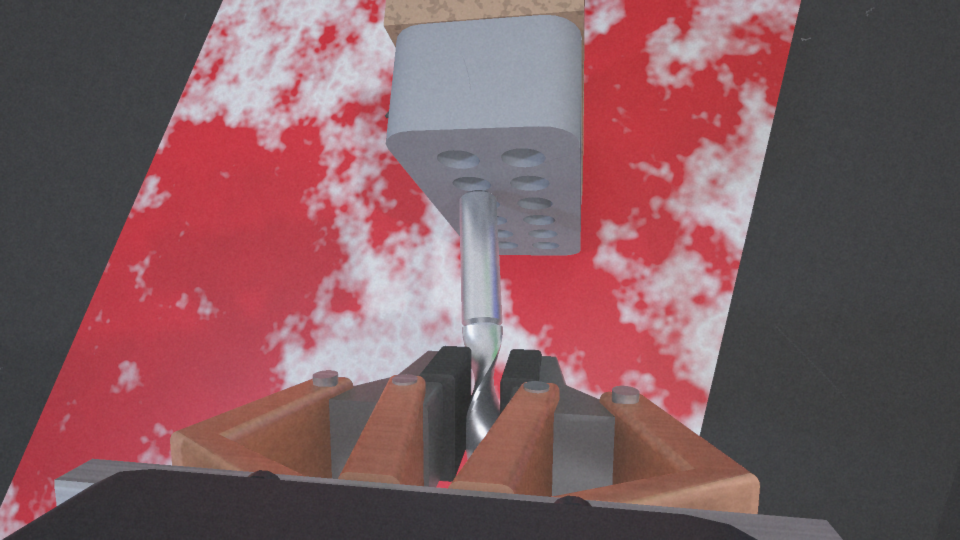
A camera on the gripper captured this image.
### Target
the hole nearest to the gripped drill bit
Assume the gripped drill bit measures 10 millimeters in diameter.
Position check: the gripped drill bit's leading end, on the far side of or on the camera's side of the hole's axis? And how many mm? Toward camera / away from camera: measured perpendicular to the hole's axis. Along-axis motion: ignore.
far side, 2.4 mm

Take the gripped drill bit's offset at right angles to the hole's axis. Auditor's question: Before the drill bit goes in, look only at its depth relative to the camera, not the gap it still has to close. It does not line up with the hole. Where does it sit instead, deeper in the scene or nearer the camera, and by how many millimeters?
Deeper in the scene, 2.4 mm

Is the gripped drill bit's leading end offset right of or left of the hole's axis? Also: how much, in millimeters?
right, 1.8 mm

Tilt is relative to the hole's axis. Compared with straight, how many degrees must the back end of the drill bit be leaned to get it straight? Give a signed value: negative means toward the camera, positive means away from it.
+10.2°

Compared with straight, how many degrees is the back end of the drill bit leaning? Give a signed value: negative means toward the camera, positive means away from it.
-10.2°

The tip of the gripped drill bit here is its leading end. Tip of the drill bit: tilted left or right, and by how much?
Left by 4.8°

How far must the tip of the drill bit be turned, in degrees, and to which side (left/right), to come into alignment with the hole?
4.8 degrees, right

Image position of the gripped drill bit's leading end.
(477, 197)

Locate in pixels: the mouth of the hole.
(471, 184)

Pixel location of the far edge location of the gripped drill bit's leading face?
(477, 204)

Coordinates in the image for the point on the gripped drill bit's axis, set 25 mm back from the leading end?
(480, 284)

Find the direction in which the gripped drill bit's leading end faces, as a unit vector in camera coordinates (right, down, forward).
[-0.04, -0.93, 0.37]

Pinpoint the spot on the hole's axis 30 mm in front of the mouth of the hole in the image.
(464, 295)

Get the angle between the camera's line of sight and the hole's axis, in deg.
68.5°

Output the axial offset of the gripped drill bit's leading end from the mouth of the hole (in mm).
2.8 mm

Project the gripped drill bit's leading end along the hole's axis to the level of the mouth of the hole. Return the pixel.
(478, 188)

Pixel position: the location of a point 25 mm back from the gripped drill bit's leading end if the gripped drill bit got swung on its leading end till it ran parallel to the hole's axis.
(472, 289)
